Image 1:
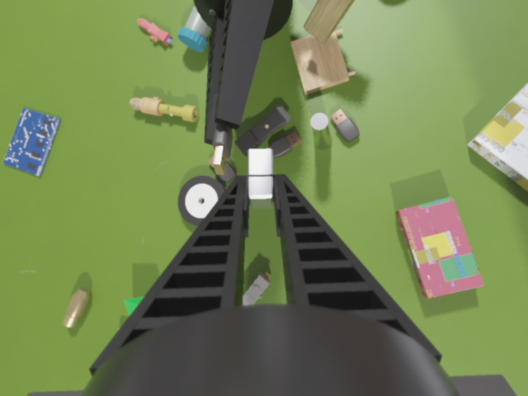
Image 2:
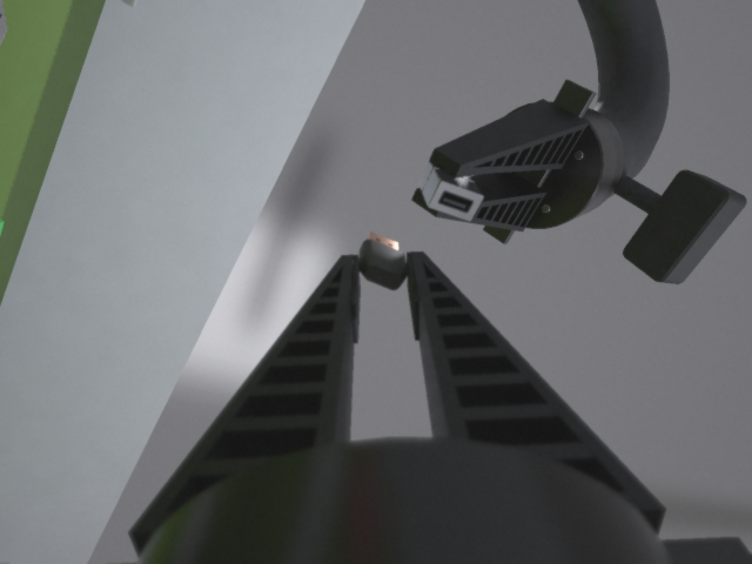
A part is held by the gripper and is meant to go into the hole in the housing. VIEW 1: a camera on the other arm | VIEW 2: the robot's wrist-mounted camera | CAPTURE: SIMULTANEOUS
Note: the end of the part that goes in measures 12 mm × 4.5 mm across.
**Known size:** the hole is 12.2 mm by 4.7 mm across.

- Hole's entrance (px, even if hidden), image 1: [260, 156]
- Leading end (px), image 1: [218, 169]
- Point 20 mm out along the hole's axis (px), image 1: [260, 121]
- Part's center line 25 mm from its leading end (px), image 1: [224, 132]
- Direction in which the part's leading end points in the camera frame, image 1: [-0.08, 0.90, -0.42]
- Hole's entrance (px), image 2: [456, 202]
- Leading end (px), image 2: [381, 241]
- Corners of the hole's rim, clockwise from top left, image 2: [444, 191], [472, 201], [467, 212], [439, 202]
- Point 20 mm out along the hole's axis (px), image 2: [468, 226]
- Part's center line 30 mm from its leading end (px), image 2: [383, 275]
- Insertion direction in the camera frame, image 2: [-0.09, -0.55, 0.83]
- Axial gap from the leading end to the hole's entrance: 2 mm
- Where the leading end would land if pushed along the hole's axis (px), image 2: [381, 239]
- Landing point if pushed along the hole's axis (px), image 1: [218, 173]
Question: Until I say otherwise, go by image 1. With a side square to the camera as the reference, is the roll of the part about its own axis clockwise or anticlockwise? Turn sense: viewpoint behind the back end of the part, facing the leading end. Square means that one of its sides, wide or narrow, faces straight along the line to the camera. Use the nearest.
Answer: Clockwise
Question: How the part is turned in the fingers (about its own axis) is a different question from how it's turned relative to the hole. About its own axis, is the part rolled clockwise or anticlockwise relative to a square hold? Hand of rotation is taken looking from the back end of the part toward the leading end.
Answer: Clockwise
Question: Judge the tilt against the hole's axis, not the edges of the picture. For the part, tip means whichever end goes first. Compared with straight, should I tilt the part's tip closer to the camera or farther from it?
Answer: Farther from the camera.
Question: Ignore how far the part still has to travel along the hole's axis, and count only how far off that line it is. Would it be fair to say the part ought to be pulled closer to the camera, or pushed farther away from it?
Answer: pulled
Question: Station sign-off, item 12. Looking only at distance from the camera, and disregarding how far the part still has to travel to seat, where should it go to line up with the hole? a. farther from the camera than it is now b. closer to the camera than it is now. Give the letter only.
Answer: b
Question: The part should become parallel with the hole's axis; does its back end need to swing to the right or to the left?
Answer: Left
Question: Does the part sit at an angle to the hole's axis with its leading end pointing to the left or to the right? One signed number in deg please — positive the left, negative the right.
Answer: 6
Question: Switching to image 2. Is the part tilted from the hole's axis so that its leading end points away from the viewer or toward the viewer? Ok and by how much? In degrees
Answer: Away, 8°
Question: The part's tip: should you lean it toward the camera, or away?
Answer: toward
